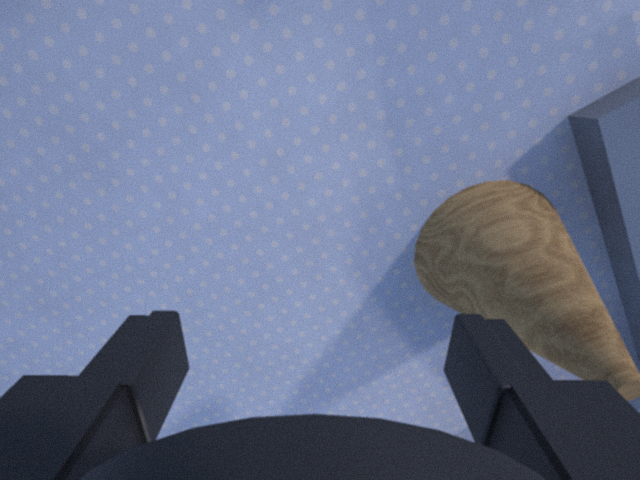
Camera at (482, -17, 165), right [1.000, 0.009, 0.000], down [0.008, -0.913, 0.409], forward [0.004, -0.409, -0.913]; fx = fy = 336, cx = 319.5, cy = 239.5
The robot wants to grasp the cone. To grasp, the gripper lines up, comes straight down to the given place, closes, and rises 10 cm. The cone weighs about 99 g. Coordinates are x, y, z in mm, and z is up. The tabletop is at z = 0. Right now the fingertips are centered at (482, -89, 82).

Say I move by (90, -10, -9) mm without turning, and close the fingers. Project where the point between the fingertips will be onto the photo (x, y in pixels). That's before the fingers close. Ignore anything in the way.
(573, 348)

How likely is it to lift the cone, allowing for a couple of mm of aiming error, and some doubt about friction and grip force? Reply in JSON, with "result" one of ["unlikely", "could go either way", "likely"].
{"result": "likely"}
